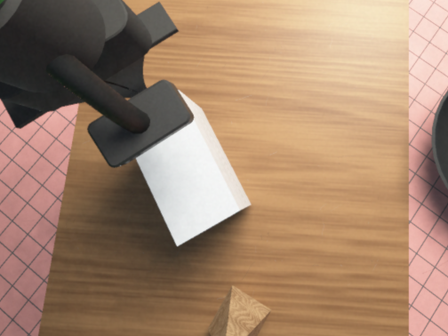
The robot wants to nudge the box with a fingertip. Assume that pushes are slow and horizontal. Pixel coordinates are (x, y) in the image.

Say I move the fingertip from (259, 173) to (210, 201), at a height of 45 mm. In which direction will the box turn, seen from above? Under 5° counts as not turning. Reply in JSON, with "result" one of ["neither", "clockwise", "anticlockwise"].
{"result": "clockwise"}
